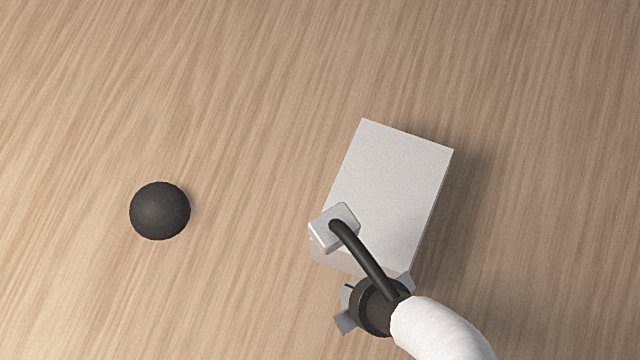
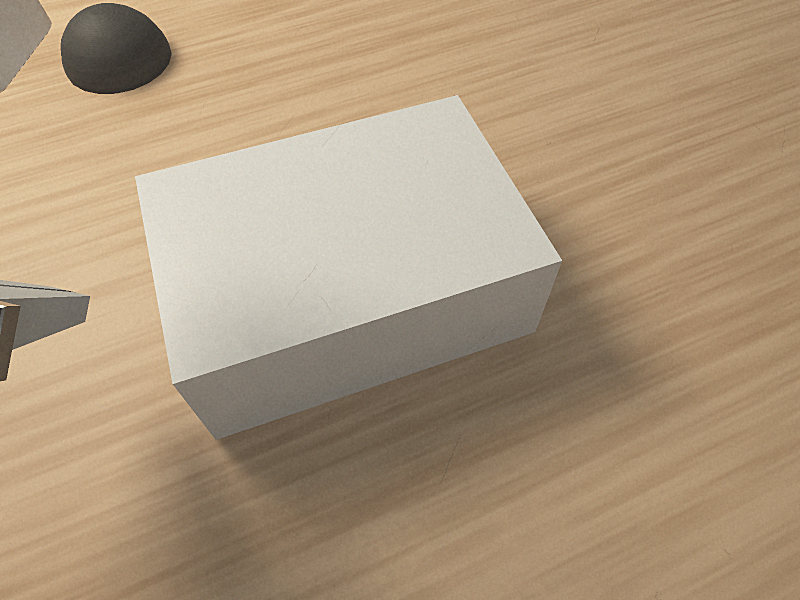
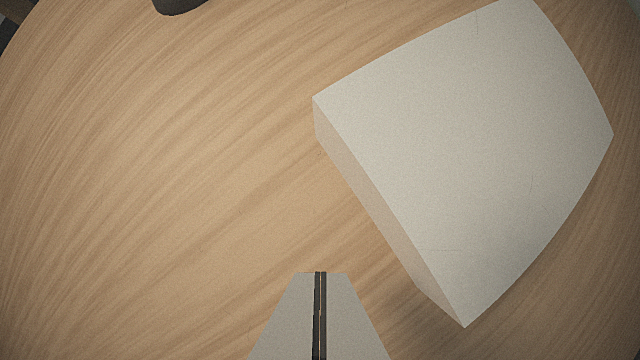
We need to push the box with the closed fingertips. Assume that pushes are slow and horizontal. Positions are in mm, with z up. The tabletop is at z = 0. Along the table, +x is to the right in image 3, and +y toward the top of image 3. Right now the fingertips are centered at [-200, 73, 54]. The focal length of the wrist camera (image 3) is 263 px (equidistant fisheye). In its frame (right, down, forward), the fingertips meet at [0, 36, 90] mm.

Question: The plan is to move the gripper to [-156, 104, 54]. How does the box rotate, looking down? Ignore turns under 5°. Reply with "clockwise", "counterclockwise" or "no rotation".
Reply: no rotation

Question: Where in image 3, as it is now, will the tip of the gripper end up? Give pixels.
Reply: [437, 194]
